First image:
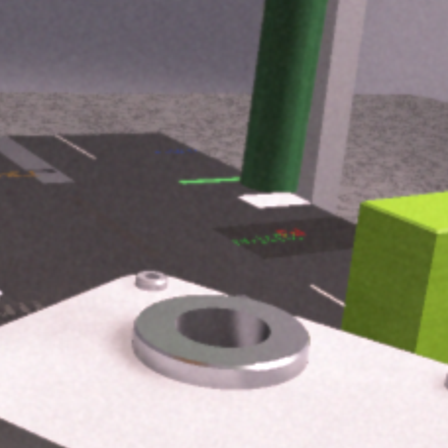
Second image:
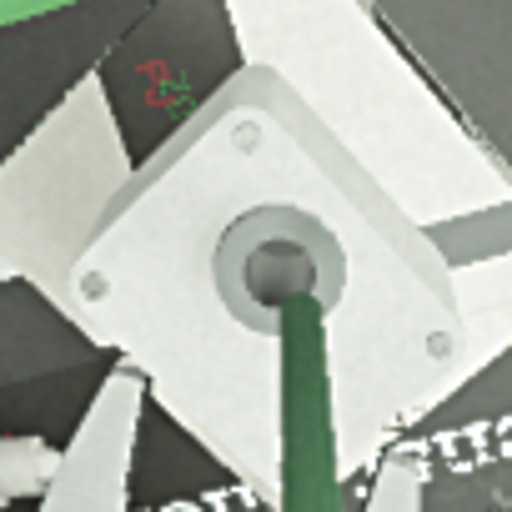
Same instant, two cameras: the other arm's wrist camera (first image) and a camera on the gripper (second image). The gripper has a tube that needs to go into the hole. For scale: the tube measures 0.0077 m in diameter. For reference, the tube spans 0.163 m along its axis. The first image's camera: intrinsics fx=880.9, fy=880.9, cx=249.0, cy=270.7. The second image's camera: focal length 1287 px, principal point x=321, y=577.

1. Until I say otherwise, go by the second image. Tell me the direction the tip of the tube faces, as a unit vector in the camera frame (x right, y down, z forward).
[-0.03, -0.52, 0.85]
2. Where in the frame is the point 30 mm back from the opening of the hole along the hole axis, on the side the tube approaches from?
x=273, y=335
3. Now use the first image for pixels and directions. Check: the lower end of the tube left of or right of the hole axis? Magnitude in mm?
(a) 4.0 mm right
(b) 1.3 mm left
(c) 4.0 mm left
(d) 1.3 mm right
a
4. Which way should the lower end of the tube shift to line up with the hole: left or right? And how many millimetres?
left, 4.0 mm
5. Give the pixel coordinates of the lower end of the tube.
x=268, y=185
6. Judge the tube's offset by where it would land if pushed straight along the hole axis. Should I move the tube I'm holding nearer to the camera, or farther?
I should move it nearer.
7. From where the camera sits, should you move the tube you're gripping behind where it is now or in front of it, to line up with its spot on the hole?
In front
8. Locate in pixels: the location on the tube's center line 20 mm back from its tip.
x=292, y=29
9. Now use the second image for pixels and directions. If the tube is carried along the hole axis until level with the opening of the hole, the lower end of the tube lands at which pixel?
x=302, y=275
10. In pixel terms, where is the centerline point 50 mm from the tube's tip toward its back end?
x=308, y=442
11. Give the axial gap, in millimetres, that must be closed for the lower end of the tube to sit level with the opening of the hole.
20.2 mm
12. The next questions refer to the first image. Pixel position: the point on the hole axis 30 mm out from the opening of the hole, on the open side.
x=245, y=109
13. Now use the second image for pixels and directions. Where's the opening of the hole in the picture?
x=279, y=274
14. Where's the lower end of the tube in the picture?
x=301, y=314
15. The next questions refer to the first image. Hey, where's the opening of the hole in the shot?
x=222, y=326
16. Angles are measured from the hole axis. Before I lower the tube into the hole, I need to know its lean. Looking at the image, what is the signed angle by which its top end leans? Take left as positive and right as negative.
-2°
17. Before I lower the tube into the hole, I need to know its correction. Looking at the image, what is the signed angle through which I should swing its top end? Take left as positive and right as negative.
2°
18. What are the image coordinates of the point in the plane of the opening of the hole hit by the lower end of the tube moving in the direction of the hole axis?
x=252, y=326
